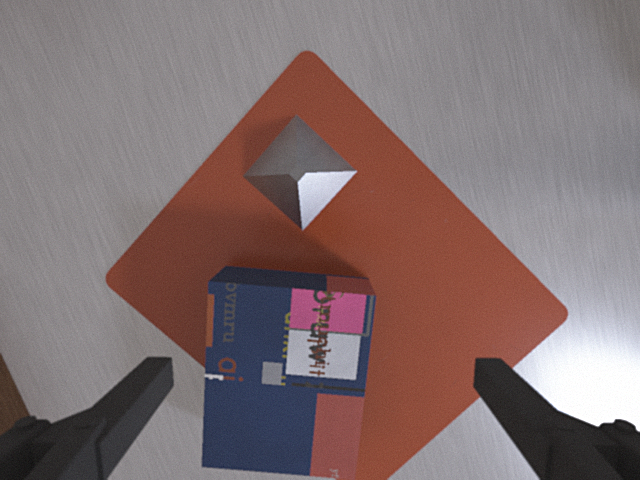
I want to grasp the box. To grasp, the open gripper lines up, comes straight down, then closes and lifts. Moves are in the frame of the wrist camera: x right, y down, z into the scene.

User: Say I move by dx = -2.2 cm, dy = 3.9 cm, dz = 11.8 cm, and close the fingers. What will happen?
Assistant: It's held firmly, and lifts cleanly.

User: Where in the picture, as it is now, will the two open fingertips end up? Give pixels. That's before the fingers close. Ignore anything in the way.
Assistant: (209, 367) and (368, 368)

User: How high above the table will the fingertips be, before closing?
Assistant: 1.9 cm

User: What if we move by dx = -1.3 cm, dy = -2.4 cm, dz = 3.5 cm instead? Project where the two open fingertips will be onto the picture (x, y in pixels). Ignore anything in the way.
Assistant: (175, 290) and (412, 290)

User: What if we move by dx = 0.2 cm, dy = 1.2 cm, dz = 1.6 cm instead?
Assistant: (195, 386) and (462, 387)

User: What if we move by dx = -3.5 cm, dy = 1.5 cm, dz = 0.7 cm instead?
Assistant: (89, 403) and (373, 405)

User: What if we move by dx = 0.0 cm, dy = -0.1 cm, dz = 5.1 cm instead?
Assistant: (213, 334) and (431, 334)
